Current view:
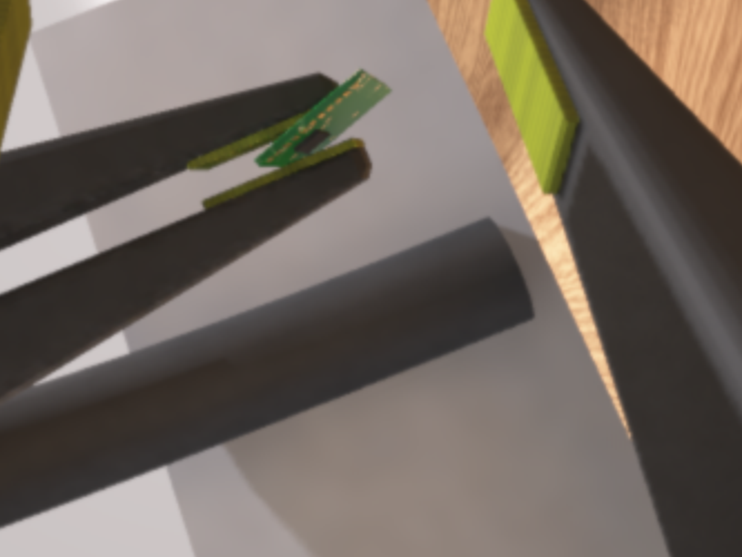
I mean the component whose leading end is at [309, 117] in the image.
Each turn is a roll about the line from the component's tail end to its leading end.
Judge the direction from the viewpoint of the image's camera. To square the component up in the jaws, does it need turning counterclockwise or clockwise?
clockwise
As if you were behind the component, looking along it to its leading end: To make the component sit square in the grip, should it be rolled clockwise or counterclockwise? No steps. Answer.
counterclockwise
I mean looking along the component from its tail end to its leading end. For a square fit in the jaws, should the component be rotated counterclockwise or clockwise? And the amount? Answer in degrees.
counterclockwise, 17 degrees
